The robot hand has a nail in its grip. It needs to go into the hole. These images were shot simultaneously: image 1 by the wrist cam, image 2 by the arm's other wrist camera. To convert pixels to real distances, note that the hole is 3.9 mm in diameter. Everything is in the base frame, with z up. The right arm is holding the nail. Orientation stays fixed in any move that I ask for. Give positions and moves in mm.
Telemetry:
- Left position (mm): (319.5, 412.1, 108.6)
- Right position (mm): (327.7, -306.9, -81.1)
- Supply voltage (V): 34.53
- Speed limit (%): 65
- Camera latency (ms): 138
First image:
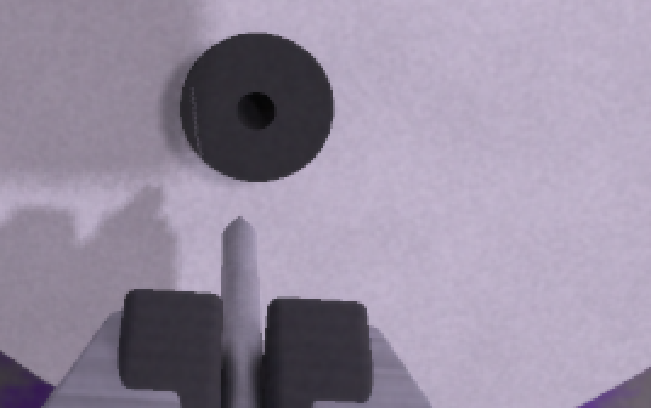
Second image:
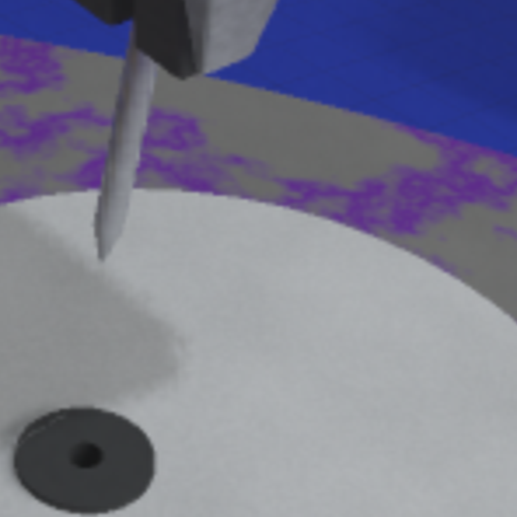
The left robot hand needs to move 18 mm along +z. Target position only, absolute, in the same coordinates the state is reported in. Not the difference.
(319.5, 412.1, 126.6)
